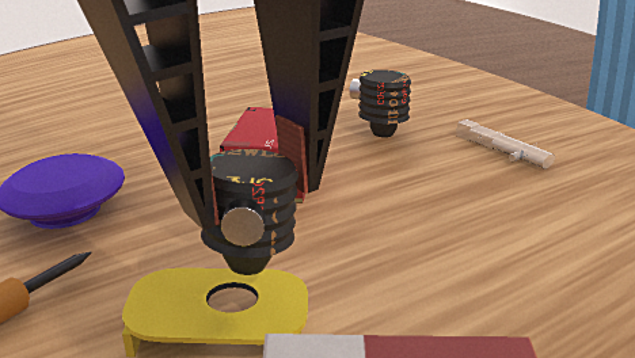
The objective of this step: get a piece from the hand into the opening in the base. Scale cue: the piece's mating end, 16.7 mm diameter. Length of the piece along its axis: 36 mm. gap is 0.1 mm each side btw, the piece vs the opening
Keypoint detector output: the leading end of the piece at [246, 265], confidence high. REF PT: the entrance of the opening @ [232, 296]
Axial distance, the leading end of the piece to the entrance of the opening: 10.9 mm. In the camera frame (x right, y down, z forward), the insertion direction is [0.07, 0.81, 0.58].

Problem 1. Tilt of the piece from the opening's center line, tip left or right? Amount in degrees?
4 deg left

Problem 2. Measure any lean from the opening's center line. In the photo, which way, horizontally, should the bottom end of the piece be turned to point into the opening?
Right

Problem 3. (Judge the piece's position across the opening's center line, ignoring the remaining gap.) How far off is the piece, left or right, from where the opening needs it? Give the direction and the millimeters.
5.5 mm right

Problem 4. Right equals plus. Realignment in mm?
-5.5 mm

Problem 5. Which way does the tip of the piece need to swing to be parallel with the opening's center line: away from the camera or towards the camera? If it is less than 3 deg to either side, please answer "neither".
neither

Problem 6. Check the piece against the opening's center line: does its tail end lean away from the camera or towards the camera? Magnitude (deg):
1 deg away

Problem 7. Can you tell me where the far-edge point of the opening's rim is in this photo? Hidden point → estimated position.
[231, 283]

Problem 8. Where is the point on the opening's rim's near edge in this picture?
[232, 311]

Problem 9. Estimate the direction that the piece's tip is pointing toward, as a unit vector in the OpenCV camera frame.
[0.00, 0.83, 0.56]

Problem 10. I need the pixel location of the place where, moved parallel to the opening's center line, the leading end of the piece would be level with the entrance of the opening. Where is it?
[248, 292]
